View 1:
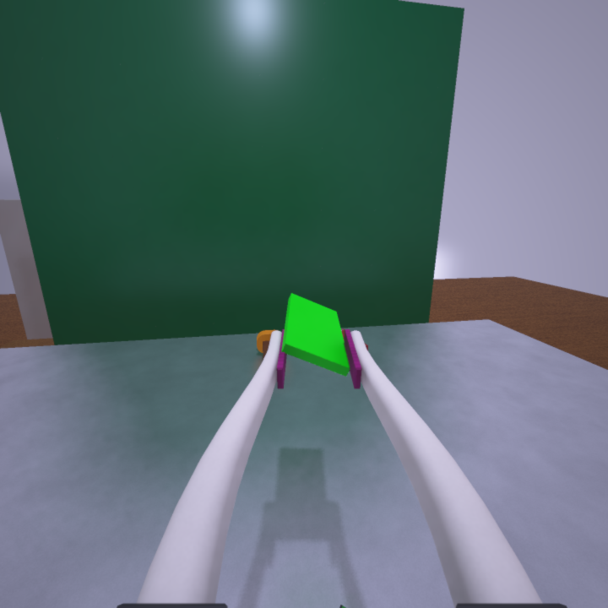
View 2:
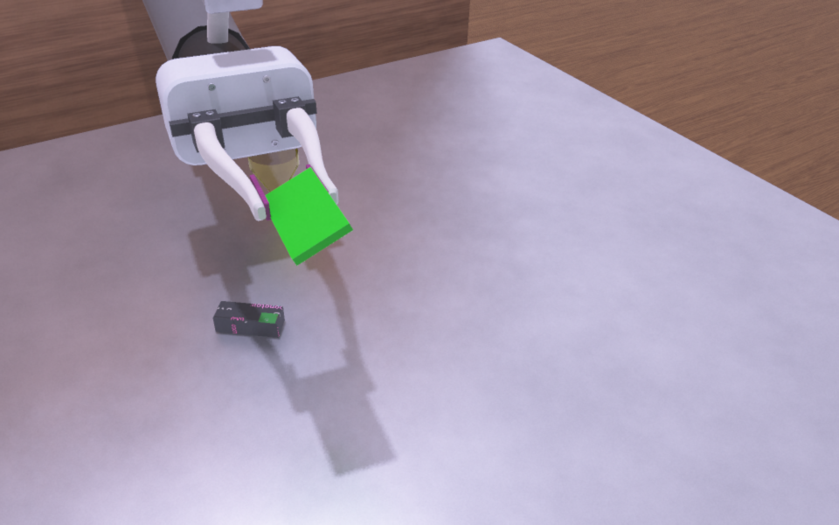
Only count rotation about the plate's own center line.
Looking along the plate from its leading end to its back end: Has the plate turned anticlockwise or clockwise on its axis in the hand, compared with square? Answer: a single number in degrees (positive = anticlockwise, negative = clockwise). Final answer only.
24

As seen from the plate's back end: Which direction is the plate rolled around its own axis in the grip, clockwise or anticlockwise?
Clockwise

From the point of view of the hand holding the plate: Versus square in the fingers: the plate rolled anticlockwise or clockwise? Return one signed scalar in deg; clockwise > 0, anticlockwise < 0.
24

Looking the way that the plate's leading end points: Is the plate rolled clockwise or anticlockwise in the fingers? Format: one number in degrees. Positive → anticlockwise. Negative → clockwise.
-24
